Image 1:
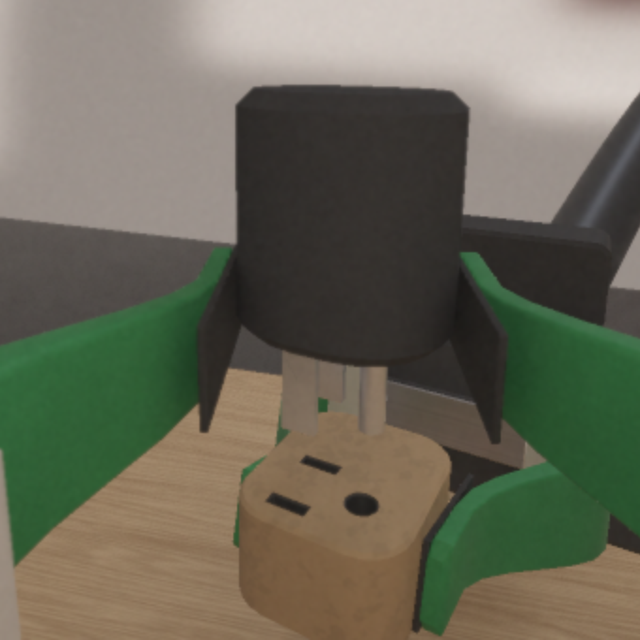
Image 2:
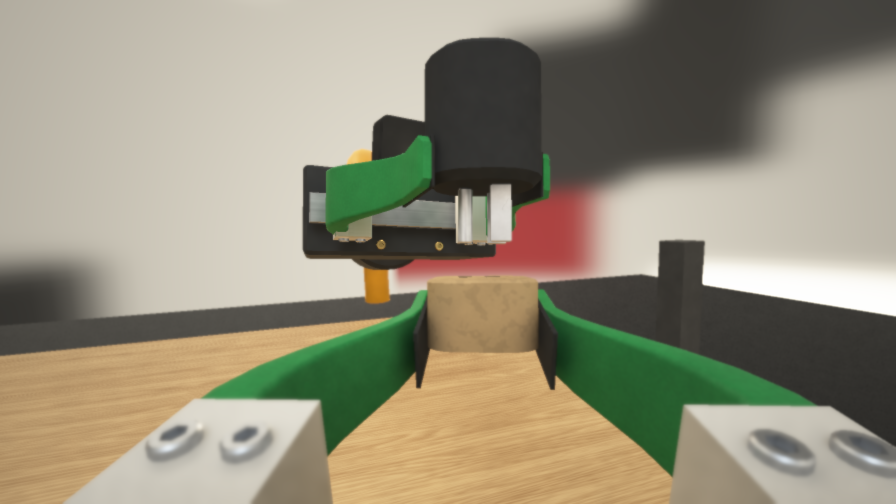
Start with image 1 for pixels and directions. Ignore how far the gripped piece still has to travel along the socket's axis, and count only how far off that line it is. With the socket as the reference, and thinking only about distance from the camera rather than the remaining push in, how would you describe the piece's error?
Further from the camera than the target
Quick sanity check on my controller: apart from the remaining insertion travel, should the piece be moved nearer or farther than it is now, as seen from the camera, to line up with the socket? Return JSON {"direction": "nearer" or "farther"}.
{"direction": "nearer"}
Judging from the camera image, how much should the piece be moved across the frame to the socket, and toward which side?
1 mm toward the left
